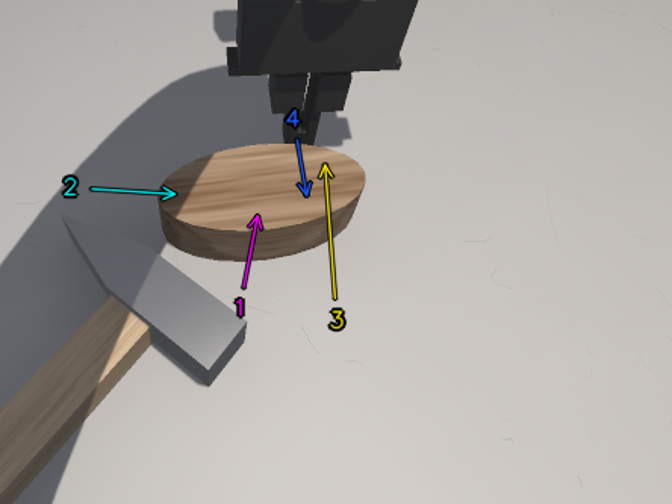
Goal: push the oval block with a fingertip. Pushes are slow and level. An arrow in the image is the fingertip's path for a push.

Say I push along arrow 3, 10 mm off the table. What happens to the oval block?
It slides, and turns counterclockwise by about 45° (seen from above).
